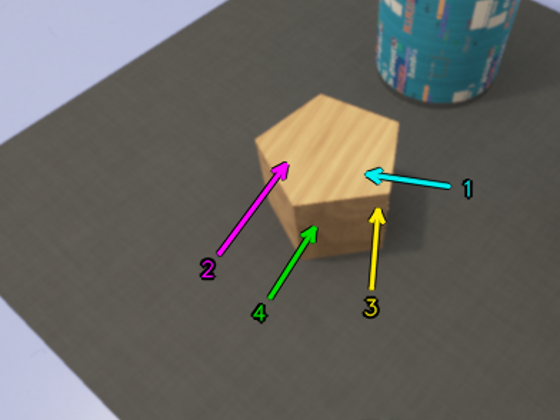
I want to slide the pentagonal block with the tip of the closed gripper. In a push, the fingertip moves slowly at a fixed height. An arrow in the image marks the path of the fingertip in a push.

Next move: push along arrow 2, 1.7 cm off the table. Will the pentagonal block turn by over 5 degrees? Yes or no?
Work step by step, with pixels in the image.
The push goes from [219, 253] to [285, 165].
In the image, it goes mostly up.
The center of mass is at [332, 181]. Projected to the push's height, it's at [332, 188].
The push's line passes left of the center of mass.
Pushing up, left of the center of mass, turns it clockwise.
Answer: Yes
